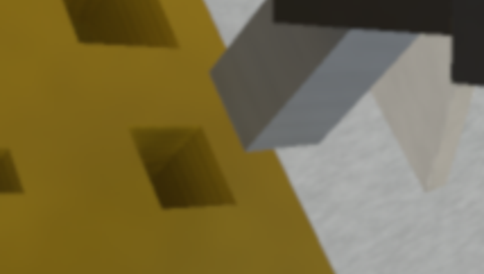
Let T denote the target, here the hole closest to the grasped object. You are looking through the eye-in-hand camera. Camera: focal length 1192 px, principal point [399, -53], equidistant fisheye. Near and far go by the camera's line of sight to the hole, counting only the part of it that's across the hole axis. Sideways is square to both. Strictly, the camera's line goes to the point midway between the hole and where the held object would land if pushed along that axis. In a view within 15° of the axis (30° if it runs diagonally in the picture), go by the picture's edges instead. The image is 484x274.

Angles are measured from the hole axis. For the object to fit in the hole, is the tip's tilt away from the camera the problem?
Yes

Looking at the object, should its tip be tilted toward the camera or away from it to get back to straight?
toward

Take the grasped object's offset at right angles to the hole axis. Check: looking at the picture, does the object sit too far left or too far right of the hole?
Too far right

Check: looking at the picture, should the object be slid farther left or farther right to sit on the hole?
Farther left

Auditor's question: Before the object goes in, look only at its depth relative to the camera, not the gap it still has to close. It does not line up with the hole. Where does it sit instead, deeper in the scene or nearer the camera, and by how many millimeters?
Deeper in the scene, 4.8 mm

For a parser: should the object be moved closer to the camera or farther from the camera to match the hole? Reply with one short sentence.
It should be moved closer to the camera.

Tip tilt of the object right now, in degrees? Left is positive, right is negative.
-2.7°
